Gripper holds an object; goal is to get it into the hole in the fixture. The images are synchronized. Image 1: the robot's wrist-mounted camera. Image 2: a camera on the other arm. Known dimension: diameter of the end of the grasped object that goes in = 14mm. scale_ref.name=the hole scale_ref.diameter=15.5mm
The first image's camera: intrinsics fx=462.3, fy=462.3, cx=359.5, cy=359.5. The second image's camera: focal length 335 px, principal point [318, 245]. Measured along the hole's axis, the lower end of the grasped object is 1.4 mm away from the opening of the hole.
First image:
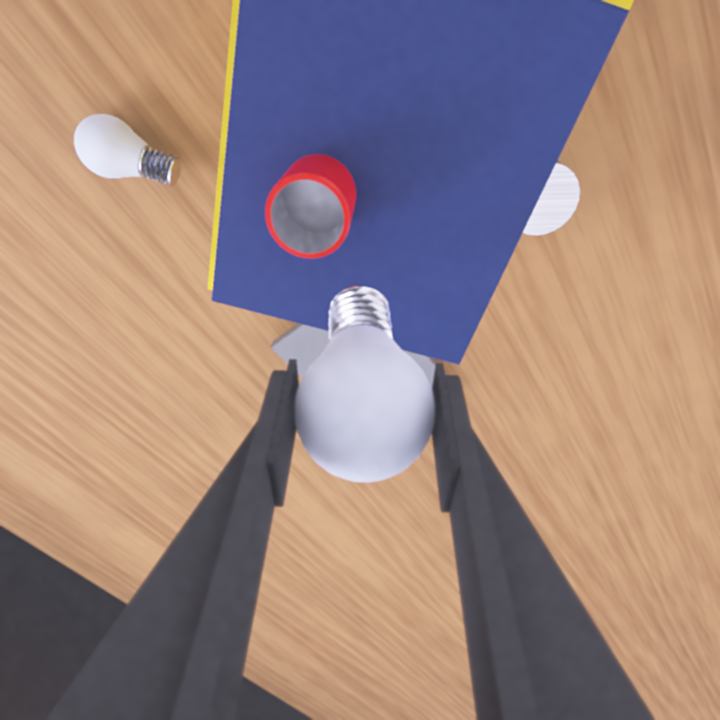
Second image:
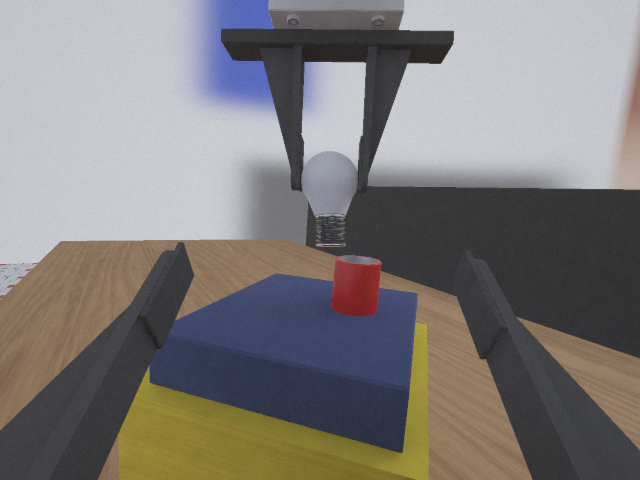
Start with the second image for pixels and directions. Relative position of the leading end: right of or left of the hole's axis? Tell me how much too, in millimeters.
Left, 11.8 mm

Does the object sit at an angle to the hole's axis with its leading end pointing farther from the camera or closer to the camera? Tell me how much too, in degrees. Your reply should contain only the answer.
Closer, 10.6°

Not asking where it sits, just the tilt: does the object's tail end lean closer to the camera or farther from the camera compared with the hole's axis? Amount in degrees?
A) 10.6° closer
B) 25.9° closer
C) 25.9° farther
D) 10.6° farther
D

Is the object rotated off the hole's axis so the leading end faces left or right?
Right

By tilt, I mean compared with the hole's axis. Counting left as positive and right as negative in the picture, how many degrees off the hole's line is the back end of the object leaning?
5.5°

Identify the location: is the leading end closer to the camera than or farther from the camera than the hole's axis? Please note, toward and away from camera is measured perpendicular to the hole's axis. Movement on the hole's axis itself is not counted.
Farther

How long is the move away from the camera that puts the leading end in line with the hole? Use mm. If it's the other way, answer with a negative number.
-19.9

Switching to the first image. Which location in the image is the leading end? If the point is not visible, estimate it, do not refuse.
[359, 308]

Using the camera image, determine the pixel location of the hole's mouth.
[307, 218]

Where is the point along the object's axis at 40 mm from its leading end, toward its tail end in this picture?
[367, 455]

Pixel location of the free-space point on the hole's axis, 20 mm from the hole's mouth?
[290, 253]

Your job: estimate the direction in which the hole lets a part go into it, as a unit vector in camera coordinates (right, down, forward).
[0.05, -0.56, 0.83]

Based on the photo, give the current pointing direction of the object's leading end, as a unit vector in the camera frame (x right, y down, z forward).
[-0.04, -0.71, 0.71]

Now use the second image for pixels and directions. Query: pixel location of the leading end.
[330, 246]

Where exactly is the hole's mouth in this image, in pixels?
[358, 259]

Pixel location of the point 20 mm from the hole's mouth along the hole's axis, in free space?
[362, 208]

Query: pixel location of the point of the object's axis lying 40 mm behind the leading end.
[329, 158]

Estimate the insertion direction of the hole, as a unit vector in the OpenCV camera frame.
[-0.06, 0.99, 0.15]

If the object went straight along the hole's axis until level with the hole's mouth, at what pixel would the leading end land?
[330, 249]

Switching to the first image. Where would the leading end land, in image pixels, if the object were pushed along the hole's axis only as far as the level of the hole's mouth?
[359, 305]

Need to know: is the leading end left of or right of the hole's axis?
Right
